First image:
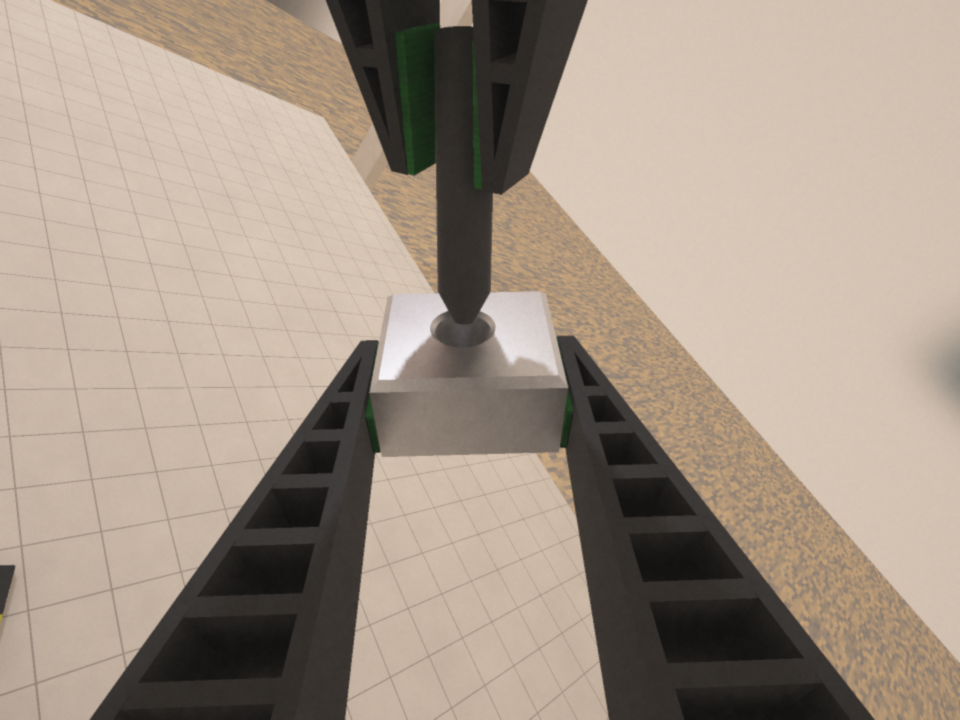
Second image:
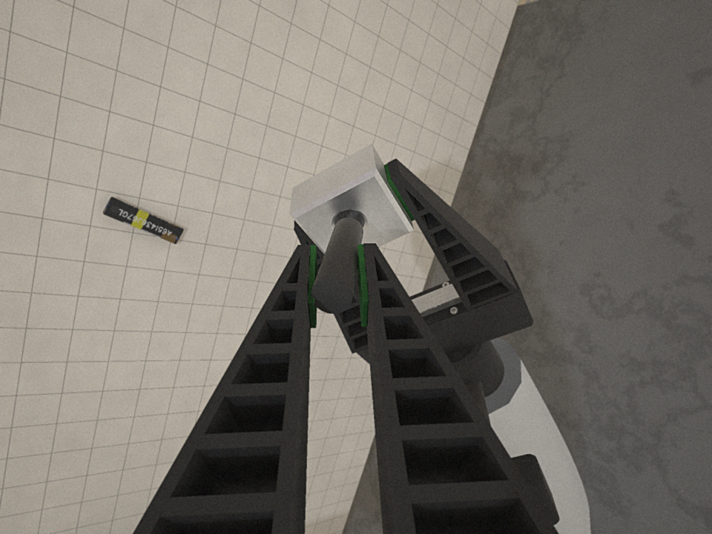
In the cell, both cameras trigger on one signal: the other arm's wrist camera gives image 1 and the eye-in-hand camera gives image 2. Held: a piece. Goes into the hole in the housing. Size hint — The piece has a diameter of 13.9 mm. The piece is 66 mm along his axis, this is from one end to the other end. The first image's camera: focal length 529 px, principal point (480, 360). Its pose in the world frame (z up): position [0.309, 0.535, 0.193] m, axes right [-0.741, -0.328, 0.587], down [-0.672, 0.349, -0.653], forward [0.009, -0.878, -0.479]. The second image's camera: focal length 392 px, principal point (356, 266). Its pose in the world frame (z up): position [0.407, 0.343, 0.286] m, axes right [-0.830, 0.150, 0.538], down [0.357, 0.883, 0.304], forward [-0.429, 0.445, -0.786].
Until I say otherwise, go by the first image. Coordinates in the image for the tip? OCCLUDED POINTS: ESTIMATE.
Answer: (464, 321)

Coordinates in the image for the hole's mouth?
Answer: (462, 327)

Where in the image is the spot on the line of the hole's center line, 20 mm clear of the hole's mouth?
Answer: (460, 260)

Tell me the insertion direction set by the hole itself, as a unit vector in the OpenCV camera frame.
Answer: [0.00, 0.77, 0.64]

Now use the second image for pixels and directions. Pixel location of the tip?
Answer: (350, 225)

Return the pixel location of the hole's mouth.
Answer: (349, 223)

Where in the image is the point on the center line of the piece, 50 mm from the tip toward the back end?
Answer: (337, 273)

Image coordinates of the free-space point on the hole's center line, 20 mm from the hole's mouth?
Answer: (351, 250)

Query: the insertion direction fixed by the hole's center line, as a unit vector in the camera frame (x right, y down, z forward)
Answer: [-0.05, -0.69, 0.72]

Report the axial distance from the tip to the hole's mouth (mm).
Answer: 1.7 mm

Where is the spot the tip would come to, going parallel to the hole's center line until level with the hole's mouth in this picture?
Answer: (350, 223)

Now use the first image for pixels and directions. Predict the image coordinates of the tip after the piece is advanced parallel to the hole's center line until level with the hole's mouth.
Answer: (464, 326)

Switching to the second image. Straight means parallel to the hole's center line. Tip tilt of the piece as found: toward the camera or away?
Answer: As found, the tip is tilted 17° away from the camera.

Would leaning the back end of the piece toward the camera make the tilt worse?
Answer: Yes

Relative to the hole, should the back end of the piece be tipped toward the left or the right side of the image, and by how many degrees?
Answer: Toward the right side, 7 degrees

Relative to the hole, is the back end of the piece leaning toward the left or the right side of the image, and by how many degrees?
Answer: Toward the left side, 7 degrees

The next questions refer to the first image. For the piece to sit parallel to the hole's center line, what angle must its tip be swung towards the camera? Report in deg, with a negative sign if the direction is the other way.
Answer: -18
